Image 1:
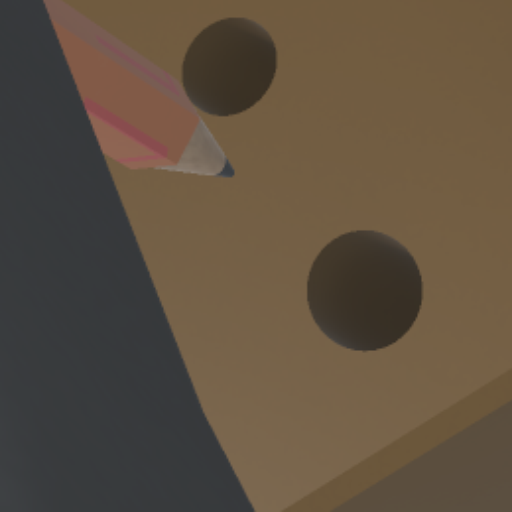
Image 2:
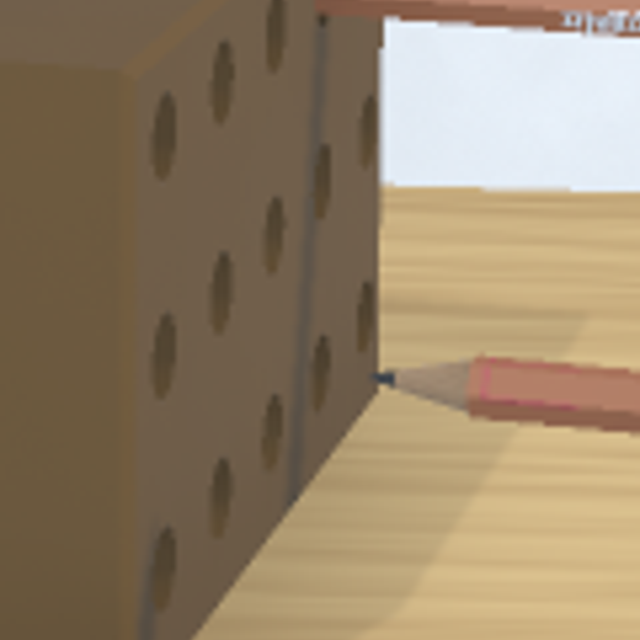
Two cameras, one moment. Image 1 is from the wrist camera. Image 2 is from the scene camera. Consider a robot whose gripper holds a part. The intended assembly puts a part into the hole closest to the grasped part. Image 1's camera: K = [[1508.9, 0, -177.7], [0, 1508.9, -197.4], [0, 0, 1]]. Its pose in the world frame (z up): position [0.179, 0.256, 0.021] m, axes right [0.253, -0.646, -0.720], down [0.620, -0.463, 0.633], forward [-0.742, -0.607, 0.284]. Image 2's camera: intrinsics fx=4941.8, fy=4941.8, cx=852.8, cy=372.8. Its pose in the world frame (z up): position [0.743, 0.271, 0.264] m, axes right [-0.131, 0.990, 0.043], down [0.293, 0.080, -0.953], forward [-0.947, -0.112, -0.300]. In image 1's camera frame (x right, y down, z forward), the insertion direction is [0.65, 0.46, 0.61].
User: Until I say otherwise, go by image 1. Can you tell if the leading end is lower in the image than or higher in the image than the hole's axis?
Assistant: Higher
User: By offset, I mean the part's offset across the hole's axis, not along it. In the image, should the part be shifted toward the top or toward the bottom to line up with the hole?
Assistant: Toward the bottom
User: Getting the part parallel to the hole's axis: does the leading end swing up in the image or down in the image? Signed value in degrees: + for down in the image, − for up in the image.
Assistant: 1
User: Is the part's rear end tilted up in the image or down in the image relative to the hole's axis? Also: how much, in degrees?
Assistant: Down, 1°
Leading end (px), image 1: (230, 172)
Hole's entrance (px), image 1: (363, 289)
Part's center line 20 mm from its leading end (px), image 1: (122, 103)
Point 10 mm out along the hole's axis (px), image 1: (320, 263)
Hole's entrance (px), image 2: (164, 356)
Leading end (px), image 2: (371, 377)
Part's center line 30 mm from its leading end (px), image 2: (584, 397)
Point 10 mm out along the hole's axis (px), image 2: (234, 362)
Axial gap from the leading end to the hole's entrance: 28.6 mm
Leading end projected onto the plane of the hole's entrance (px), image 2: (169, 360)
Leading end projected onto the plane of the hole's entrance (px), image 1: (360, 257)
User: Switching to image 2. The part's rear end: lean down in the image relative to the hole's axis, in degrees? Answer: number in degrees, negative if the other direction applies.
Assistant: 1
